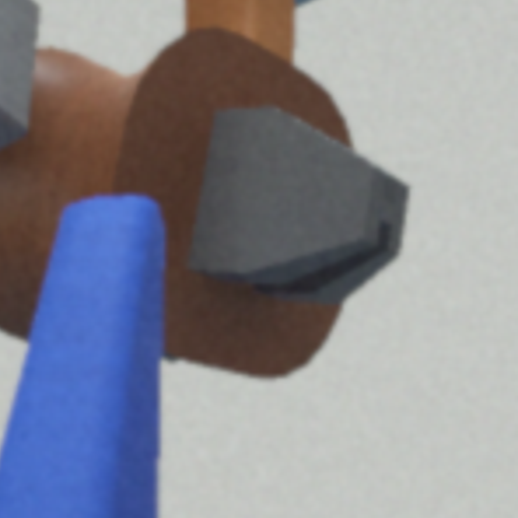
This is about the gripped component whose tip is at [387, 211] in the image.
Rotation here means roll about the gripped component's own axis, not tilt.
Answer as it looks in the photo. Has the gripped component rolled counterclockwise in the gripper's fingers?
Yes
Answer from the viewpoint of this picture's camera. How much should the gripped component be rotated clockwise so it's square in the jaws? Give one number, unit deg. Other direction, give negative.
14
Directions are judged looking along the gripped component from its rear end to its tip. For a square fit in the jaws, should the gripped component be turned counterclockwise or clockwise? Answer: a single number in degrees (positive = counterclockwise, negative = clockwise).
14
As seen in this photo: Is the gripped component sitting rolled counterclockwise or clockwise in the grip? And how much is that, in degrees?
Counterclockwise, 14°
